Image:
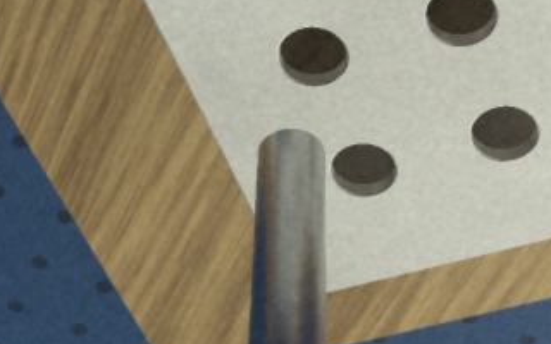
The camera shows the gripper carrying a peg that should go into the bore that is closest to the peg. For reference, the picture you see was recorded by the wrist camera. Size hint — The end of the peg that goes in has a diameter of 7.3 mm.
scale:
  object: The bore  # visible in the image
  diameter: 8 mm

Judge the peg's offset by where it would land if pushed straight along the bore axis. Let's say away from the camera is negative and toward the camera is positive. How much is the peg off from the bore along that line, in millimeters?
-1.9 mm
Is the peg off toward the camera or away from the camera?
away from the camera
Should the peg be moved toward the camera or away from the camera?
toward the camera
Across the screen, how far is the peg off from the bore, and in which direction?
1.4 mm to the left
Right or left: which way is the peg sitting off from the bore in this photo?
left
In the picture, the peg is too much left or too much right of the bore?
Too much left
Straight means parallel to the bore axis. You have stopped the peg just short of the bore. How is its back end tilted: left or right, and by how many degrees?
Right, 3°
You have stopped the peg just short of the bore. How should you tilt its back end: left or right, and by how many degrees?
Left, 3°
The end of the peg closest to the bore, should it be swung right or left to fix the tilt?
It should be swung right.
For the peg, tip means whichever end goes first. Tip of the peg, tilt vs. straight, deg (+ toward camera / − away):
3°
